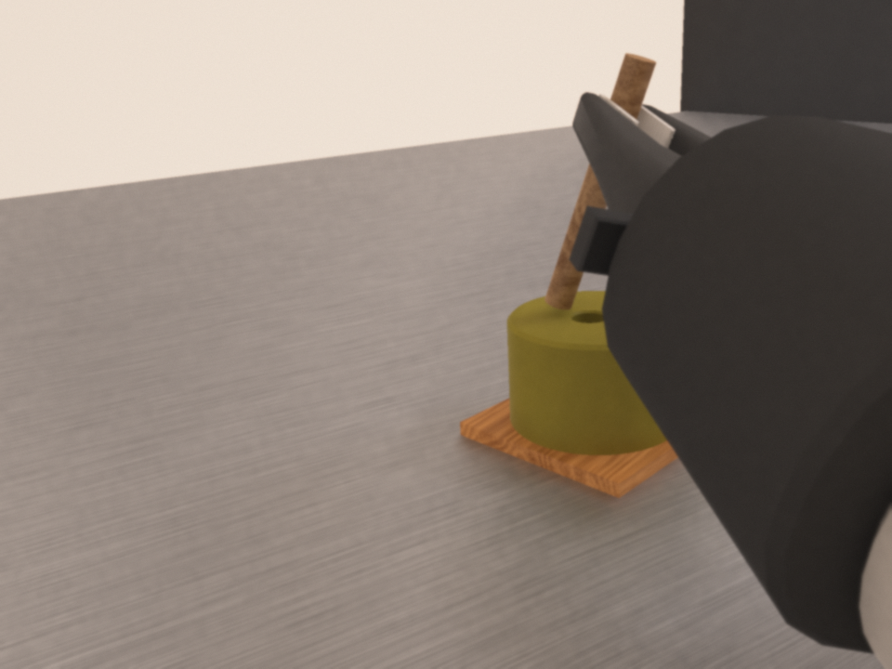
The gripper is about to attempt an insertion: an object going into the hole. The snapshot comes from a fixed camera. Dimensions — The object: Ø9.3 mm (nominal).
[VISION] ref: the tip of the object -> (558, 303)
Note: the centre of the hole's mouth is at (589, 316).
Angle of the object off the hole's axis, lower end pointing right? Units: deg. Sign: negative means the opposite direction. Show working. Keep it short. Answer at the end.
Lower end at (558, 303)
50 mm back along its center line: (606, 158)
If it were straight, that would be at (556, 149)
The difference has a component of 50.7 px right
At about 3.31 px/mm, that's 50.7 / 3.31 = 15.3 mm
Its top leans asin(15.3 / 50) = 18° that way, so its lower end points left
Answer: -18
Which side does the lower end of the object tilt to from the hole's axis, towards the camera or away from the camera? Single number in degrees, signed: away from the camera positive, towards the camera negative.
6
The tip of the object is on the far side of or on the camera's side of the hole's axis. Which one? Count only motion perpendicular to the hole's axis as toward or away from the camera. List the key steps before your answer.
Lower end at (558, 303), hole at (589, 316)
Gap along the axis ≈ 3.9 mm
Pushed straight in, it lands at (558, 314)
Its miss has a component of 2.6 px away from the camera
Scale that way ≈ 0.97 px/mm
Offset = 2.6 / 0.97 = 2.7 mm
Answer: Far side
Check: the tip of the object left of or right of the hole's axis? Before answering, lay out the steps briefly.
Lower end at (558, 303), hole at (589, 316)
Gap along the axis ≈ 3.9 mm
Pushed straight in, it lands at (558, 314)
Its miss has a component of 31.2 px left
Scale that way ≈ 3.07 px/mm
Offset = 31.2 / 3.07 = 10.2 mm
Answer: Left
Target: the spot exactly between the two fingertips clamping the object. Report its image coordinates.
(611, 116)
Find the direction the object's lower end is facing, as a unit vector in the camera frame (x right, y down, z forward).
[-0.23, 0.86, 0.46]
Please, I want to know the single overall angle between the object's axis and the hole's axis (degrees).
19 deg
